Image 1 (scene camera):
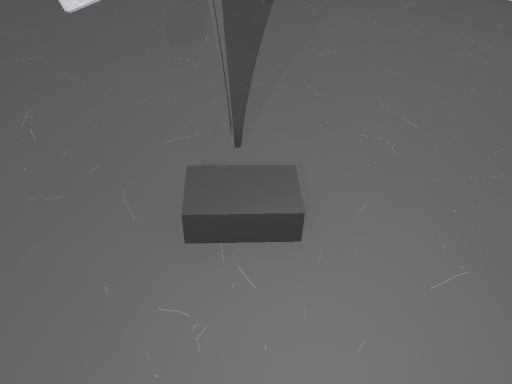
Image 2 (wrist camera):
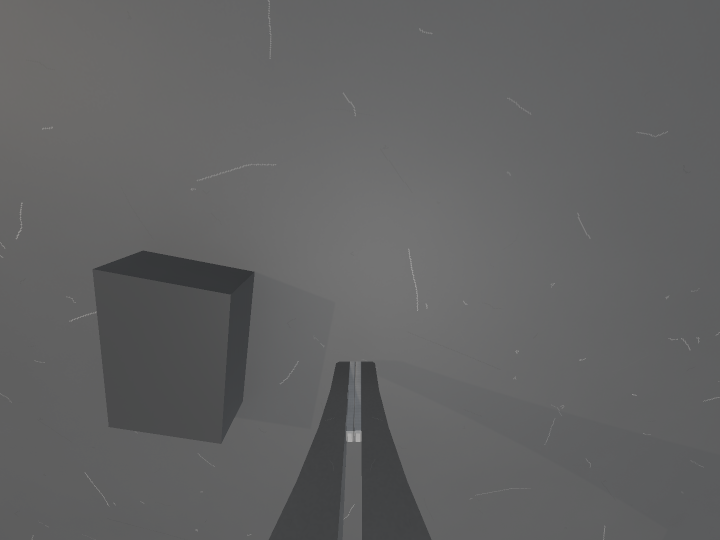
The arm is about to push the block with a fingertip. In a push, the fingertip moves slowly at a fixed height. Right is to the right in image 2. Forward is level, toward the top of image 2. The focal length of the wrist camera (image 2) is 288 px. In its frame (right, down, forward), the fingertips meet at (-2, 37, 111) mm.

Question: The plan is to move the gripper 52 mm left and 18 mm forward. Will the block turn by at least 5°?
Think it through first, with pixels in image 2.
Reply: The push goes from (355, 364) to (212, 324).
In image 2, it goes mostly left.
The center of mass is at (182, 348). Projected to the push's height, it's at (188, 342).
The push's line passes above the center of mass.
Pushing left, above the center of mass, turns it counterclockwise.
Answer: Yes
